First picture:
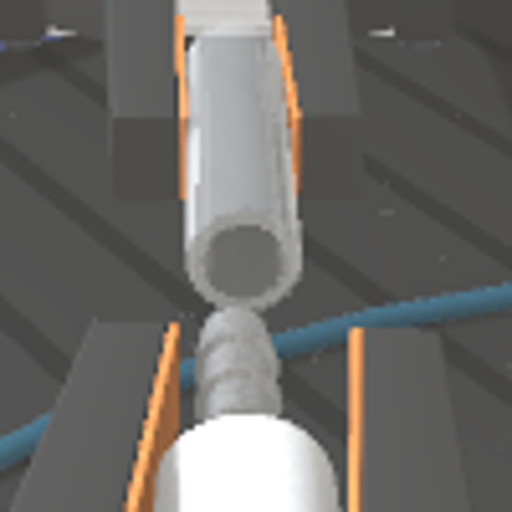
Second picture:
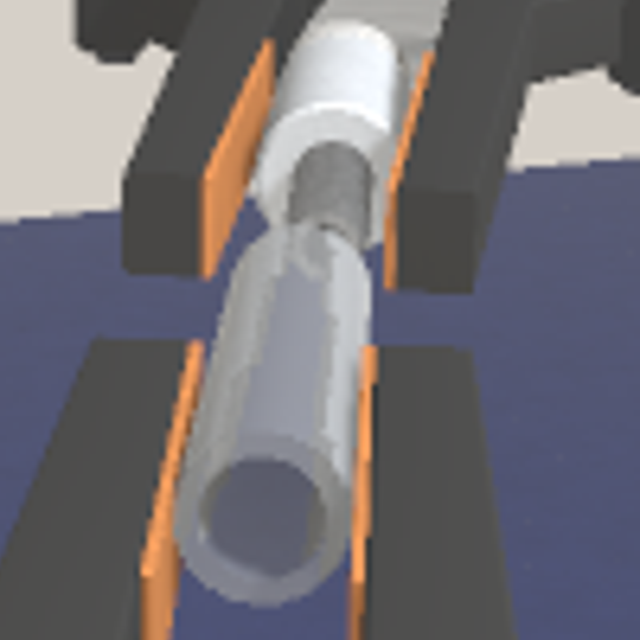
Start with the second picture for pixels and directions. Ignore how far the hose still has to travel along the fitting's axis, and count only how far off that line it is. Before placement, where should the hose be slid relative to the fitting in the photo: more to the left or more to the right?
It should be slid more to the right.
